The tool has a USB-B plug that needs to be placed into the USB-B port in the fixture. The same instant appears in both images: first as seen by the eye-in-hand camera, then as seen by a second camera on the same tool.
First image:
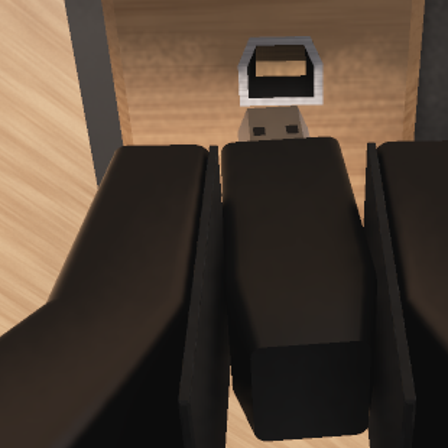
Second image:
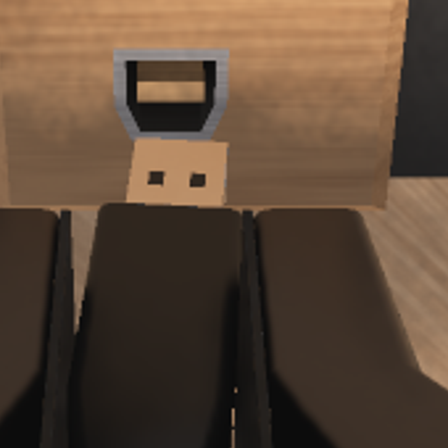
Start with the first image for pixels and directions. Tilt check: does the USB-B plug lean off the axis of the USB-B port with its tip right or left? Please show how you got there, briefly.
Tip at (272, 134)
30 mm back along its center line: (298, 309)
If it were straight, that would be at (269, 335)
The difference has a component of 28.8 px right
At about 11.89 px/mm, that's 28.8 / 11.89 = 2.4 mm
Its tail end leans asin(2.4 / 30) = 5° that way, so its tip points left
Answer: Left
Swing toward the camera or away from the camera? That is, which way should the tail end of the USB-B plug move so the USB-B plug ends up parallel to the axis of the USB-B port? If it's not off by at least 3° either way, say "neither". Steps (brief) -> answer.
If it were straight, the USB-B plug would be seen about 35° from end-on
It's seen about 30° from end-on
Its tail end leans 35 - 30 = 5° toward the camera, so its tip points away from the camera
Answer: Away
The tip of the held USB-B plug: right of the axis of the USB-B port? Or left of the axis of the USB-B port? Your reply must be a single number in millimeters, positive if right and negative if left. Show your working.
Tip at (272, 134), USB-B port at (280, 71)
Gap along the axis ≈ 13.6 mm
Pushed straight in, it lands at (273, 73)
Its miss has a component of 6.8 px left
Scale that way ≈ 7.82 px/mm
Offset = 6.8 / 7.82 = 0.9 mm
Answer: -0.9
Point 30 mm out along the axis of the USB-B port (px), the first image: (280, 227)
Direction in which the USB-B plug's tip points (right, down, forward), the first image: [-0.06, -0.47, 0.88]
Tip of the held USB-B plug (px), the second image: (181, 171)
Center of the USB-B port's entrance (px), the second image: (170, 96)
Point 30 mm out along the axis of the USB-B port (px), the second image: (173, 285)
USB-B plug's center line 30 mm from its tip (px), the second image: (152, 421)
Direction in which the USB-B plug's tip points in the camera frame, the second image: [0.08, -0.68, 0.73]
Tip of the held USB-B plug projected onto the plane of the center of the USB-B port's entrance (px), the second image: (179, 93)
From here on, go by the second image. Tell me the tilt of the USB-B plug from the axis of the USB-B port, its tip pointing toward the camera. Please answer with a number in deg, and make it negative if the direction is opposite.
5
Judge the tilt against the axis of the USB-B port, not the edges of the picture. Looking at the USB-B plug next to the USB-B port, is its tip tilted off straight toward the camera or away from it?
Its tip is tilted off toward the camera.
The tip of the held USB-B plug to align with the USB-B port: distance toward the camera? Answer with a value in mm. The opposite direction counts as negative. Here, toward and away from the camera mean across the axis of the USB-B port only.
-0.2
